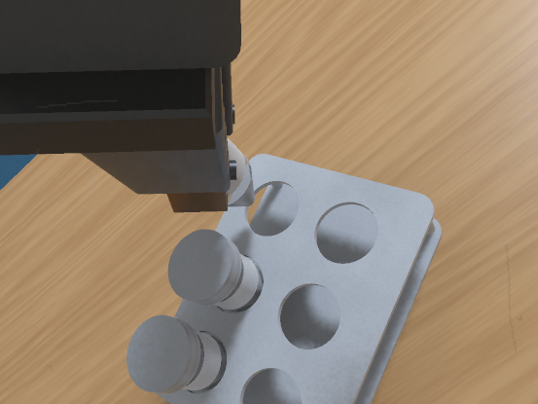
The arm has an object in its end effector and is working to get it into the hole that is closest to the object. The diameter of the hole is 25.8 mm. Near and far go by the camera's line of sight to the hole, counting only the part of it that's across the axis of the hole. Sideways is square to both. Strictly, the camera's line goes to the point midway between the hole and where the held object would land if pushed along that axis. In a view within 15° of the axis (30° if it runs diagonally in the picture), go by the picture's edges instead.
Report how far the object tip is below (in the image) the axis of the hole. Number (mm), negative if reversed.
3.7

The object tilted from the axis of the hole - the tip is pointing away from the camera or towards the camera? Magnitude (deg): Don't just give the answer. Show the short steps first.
Tip at (248, 199)
10 mm back along its center line: (237, 190)
If it were straight, that would be at (237, 190)
The difference has a component of 0.1 px towards the camera
At about 1.98 px/mm, that's 0.1 / 1.98 = 0.1 mm
Its back end leans asin(0.1 / 10) = 1° that way, so its tip points away from the camera
Answer: away, 1°

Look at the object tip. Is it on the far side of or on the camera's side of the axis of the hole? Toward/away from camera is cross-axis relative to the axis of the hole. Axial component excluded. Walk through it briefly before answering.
Tip at (248, 199), hole at (271, 208)
Gap along the axis ≈ 11.8 mm
Pushed straight in, it lands at (260, 210)
Its miss has a component of 6.6 px away from the camera
Scale that way ≈ 1.91 px/mm
Offset = 6.6 / 1.91 = 3.5 mm
Answer: far side
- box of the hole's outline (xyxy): [244, 181, 298, 236]
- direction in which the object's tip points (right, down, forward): [0.45, 0.30, 0.84]
